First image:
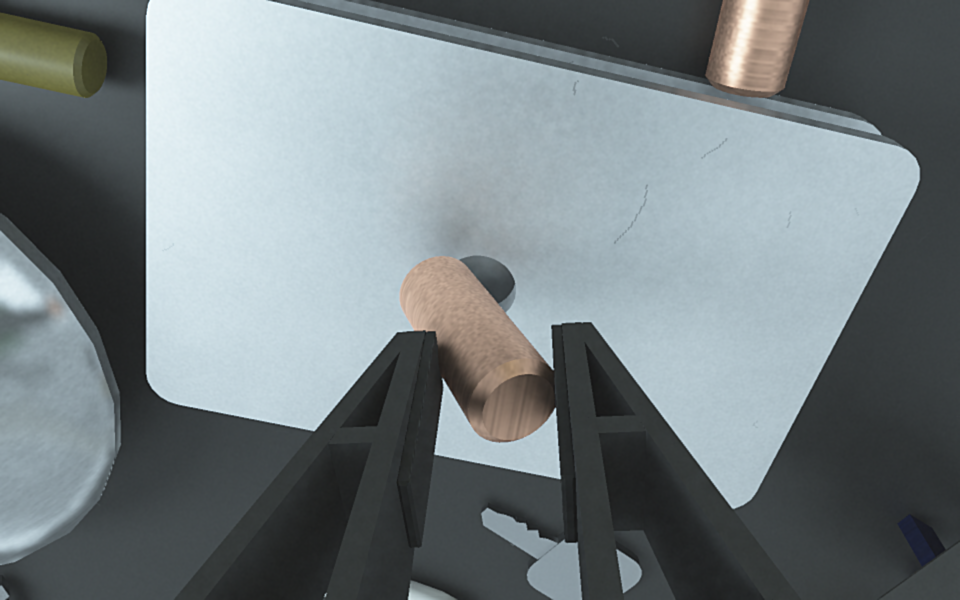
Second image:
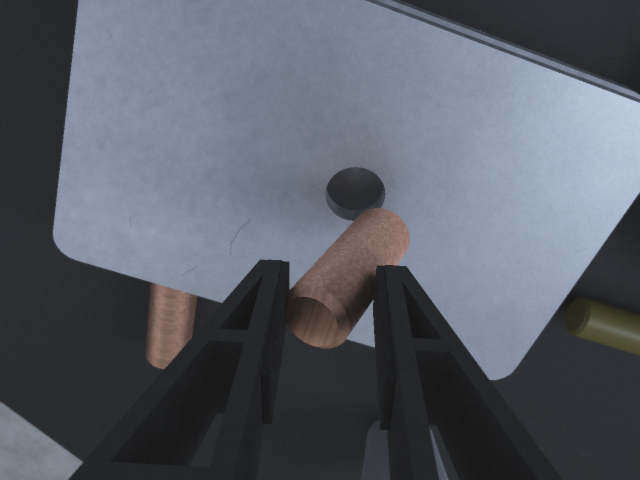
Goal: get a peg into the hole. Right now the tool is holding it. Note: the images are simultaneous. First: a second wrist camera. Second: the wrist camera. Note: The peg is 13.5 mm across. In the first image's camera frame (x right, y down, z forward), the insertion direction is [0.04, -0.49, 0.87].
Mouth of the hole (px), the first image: (478, 289)
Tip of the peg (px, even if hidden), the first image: (434, 288)
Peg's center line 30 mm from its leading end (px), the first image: (498, 379)
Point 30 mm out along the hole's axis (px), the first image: (468, 384)
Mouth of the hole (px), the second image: (355, 194)
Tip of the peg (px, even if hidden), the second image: (383, 232)
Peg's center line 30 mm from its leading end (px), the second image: (328, 300)
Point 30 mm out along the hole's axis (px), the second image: (356, 264)
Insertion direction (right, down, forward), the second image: [0.04, -0.51, 0.86]
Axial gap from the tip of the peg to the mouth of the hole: 8.2 mm
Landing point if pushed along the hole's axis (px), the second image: (382, 215)
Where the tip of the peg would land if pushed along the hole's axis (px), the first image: (438, 267)

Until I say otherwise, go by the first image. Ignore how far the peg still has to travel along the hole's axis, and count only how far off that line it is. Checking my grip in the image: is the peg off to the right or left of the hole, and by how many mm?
Left, 7.8 mm

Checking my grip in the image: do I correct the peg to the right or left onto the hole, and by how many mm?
Right, 7.8 mm

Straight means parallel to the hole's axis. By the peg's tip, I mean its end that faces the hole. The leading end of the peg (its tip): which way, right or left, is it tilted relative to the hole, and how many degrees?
Left, 23°

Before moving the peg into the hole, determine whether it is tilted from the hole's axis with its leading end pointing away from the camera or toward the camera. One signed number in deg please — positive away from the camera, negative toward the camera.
+5

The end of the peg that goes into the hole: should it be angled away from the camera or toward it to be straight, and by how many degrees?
Toward the camera, 5°

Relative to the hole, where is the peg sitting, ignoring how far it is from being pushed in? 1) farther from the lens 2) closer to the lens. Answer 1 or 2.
2

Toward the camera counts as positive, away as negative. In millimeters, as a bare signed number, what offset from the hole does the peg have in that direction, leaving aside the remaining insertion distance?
3.5

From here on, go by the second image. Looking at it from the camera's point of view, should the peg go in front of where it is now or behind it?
front

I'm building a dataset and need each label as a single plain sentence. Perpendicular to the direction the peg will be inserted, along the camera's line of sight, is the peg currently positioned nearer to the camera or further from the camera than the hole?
It is positioned further from the camera.
